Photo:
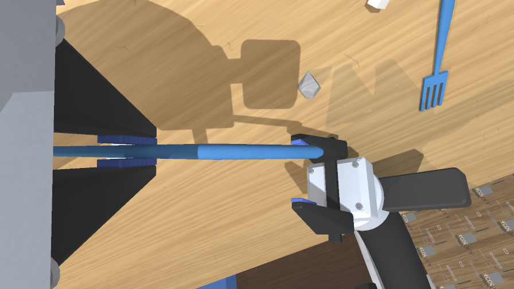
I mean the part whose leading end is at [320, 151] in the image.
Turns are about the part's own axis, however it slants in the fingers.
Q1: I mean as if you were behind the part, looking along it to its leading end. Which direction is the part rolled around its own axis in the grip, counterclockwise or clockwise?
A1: Clockwise
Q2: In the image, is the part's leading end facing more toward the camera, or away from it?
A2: Away
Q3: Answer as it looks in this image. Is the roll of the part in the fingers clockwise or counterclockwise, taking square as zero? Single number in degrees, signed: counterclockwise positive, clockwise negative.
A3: -15
